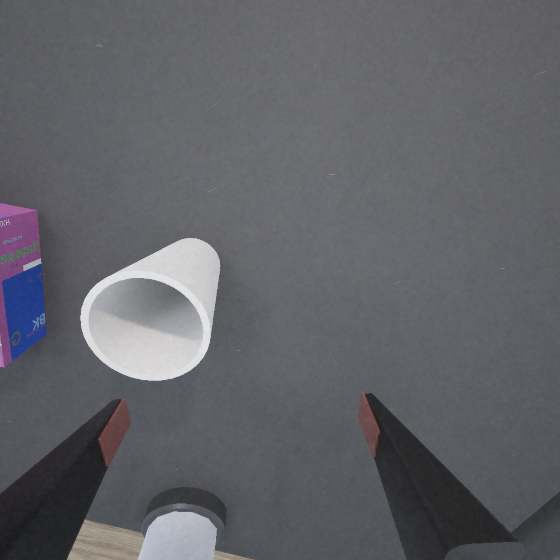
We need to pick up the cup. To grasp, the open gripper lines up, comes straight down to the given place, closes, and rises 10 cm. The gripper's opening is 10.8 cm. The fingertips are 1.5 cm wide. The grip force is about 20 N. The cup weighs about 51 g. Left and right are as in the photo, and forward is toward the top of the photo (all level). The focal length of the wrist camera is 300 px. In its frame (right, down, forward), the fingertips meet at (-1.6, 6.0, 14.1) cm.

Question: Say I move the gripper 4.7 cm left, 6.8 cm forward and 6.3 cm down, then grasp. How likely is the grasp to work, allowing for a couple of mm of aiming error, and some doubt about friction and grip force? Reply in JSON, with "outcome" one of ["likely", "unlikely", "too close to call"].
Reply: {"outcome": "unlikely"}
